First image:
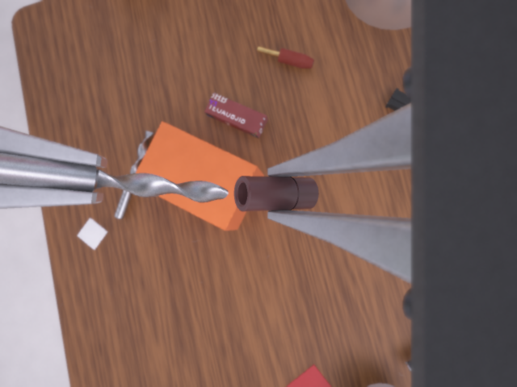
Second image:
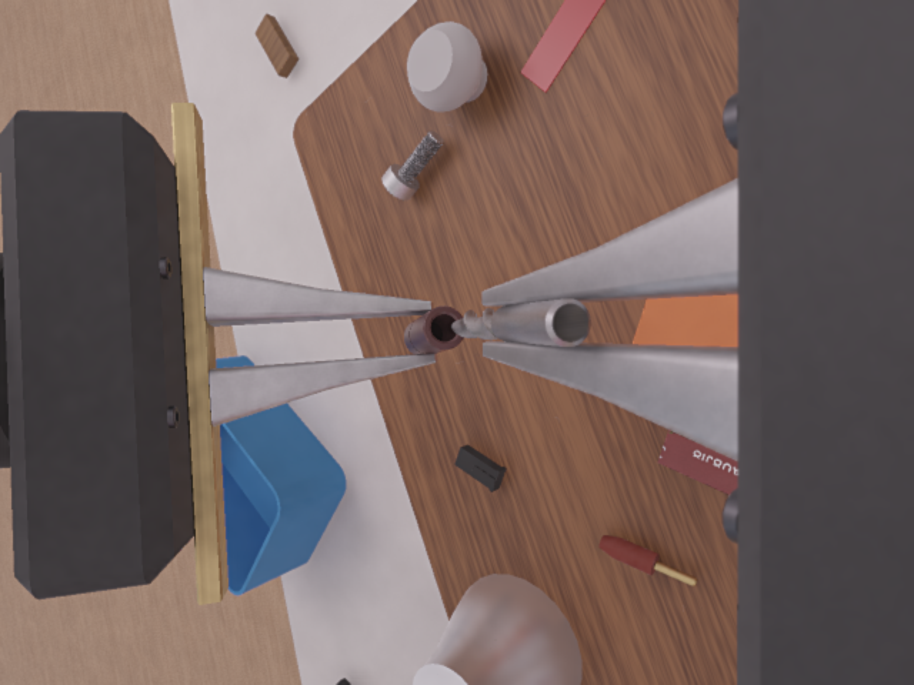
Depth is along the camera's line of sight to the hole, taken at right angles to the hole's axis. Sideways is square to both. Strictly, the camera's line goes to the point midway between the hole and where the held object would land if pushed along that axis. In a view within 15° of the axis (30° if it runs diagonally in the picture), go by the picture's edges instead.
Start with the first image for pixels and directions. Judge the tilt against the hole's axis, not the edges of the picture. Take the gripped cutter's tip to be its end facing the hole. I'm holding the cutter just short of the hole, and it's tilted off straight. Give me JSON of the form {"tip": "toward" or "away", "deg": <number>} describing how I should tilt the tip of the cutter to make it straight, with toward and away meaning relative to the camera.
{"tip": "toward", "deg": 4.0}
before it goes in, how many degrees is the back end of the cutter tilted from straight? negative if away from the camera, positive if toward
+4.0°
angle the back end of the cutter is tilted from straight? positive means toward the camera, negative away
+4.0°
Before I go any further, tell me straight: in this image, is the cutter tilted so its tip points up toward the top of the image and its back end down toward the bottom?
No
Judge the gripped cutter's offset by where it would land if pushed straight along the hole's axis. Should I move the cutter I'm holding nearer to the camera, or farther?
I should move it nearer.
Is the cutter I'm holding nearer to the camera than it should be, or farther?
It's farther than it should be.
